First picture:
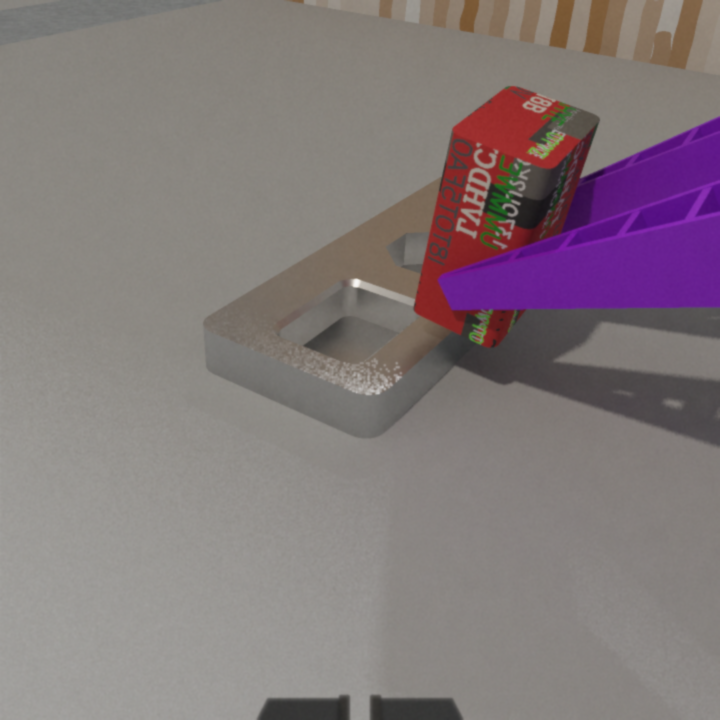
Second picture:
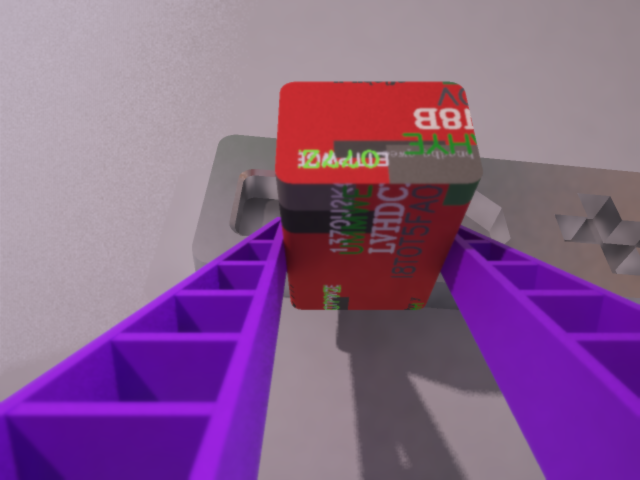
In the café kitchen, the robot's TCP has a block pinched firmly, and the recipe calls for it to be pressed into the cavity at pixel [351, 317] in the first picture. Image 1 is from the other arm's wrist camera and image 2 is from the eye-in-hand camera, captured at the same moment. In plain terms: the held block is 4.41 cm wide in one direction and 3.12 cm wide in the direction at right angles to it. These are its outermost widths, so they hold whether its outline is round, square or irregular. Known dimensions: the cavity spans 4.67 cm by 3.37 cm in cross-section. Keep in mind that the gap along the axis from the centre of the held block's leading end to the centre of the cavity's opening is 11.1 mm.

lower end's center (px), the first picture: [479, 298]
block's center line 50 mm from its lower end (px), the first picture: [516, 168]
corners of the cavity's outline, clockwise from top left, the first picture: [272, 330], [348, 279], [426, 306], [355, 363]
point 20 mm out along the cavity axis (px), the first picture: [354, 266]
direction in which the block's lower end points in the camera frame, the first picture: [-0.12, 0.73, 0.67]
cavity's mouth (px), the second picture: [297, 204]
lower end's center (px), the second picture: [357, 266]
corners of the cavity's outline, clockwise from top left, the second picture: [244, 171], [355, 180], [356, 241], [232, 231]
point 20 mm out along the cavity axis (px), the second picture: [300, 166]
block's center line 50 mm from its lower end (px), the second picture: [370, 170]
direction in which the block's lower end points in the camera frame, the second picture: [0.00, 0.53, 0.85]
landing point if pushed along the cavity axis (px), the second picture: [352, 285]
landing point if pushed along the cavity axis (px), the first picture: [475, 325]

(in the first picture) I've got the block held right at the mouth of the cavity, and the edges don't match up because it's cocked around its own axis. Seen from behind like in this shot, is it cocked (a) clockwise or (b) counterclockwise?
b

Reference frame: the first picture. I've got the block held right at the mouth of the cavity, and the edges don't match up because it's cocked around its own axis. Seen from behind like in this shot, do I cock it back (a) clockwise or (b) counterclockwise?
a

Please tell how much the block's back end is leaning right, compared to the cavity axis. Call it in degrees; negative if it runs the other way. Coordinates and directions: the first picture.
+5

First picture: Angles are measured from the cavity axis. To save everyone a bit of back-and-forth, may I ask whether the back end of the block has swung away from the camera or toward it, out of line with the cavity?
Toward

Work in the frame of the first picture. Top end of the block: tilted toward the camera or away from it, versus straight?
Toward

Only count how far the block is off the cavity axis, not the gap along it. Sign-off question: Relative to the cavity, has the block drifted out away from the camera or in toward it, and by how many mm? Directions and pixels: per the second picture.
In toward the camera, 35.5 mm

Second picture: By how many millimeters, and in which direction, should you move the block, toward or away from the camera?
35.5 mm away from the camera

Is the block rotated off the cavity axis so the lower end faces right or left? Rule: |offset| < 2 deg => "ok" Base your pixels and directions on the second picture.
right

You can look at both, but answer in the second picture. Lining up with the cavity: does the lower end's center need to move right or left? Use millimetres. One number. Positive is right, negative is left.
-24.9
